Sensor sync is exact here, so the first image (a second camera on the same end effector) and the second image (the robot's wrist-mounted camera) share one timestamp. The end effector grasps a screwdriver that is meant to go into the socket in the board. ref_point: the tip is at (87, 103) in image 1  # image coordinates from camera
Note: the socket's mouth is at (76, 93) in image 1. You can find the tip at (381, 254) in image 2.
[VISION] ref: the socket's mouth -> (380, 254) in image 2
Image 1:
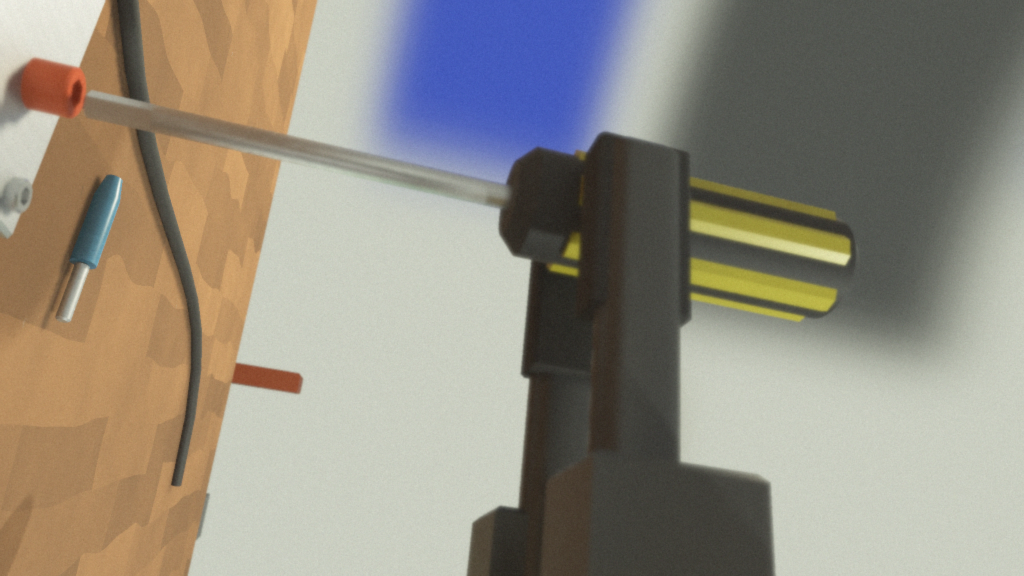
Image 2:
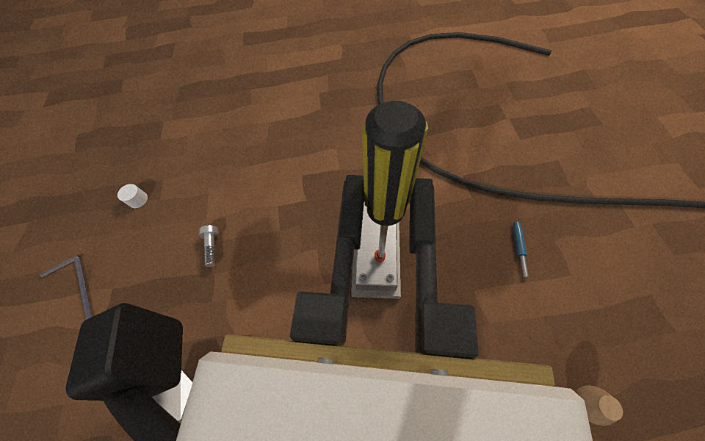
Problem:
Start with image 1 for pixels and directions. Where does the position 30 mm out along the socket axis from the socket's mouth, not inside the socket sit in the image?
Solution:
(272, 137)
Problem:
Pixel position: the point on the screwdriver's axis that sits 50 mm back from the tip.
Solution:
(401, 174)
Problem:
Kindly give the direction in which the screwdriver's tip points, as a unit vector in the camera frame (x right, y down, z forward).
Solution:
[-0.96, -0.19, -0.20]
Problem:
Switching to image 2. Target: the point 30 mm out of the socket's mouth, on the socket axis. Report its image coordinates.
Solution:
(381, 238)
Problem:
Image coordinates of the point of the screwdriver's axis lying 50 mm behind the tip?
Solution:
(384, 226)
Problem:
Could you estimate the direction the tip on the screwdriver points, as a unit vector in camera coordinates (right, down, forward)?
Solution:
[0.05, 0.43, 0.90]
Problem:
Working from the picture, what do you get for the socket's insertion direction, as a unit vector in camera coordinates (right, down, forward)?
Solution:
[0.05, 0.43, 0.90]
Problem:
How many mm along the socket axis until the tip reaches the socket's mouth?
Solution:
1.7 mm
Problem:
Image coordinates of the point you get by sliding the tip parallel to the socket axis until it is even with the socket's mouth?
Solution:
(380, 255)
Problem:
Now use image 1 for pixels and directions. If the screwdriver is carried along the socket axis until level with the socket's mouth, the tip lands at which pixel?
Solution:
(75, 101)
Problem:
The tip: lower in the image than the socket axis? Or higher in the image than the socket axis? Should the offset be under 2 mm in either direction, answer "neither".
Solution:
neither
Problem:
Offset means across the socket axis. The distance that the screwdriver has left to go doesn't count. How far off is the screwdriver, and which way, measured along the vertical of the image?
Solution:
1.2 mm toward the bottom
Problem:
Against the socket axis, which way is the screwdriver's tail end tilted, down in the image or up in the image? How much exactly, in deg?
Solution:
0.0°
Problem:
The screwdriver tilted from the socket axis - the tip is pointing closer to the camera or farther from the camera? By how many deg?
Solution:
0.0°
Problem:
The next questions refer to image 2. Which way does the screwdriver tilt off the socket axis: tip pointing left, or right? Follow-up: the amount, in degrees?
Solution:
0.0°
